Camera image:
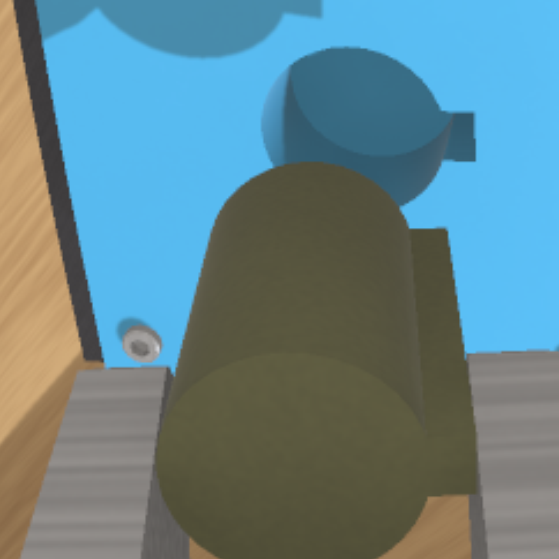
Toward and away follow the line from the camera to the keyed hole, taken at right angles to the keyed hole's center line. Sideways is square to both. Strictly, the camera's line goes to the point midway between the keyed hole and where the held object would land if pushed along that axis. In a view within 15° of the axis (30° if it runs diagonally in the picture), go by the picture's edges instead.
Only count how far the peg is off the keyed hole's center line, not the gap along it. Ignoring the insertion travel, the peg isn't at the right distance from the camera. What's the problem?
It's too far from the camera.
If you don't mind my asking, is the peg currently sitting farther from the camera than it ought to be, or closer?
farther
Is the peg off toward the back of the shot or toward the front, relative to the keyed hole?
Toward the back
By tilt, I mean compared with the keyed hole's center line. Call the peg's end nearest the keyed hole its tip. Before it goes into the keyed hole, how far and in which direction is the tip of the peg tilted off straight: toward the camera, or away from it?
10° away from the camera
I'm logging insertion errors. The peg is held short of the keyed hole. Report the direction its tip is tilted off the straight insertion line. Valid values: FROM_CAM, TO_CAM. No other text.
FROM_CAM
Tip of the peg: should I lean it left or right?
Right.
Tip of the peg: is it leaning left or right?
Left.
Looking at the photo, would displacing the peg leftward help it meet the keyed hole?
Yes
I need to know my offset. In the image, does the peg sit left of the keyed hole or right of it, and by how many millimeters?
Right of it, 0.8 mm
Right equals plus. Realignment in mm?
-0.8 mm
